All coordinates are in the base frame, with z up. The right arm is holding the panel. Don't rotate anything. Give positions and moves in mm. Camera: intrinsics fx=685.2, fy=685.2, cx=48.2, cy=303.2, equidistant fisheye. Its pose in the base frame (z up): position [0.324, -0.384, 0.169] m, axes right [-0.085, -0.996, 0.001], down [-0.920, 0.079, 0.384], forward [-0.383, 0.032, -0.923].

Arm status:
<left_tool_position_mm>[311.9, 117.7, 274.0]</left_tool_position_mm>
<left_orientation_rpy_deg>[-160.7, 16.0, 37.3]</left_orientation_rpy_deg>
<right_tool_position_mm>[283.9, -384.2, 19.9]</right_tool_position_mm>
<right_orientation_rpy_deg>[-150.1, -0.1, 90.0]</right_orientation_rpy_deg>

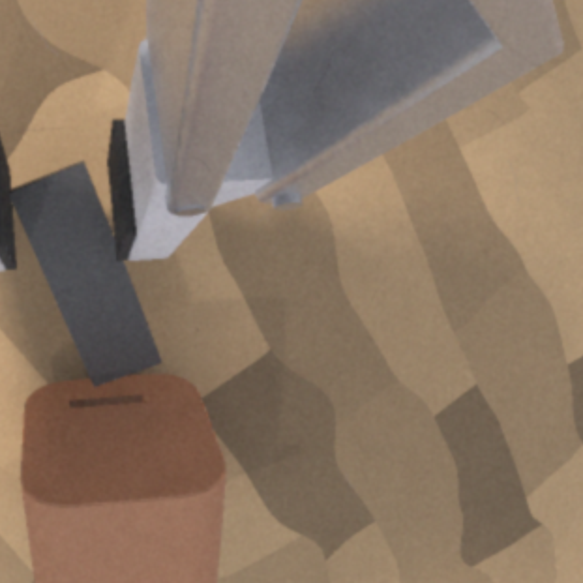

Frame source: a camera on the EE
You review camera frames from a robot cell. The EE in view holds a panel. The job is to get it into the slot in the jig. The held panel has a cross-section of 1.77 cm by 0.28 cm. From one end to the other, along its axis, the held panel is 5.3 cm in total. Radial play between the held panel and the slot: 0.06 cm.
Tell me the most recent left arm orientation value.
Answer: [-160.7, 16.0, 37.3]
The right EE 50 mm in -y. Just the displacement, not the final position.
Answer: [0.0, -50.0, 0.0]
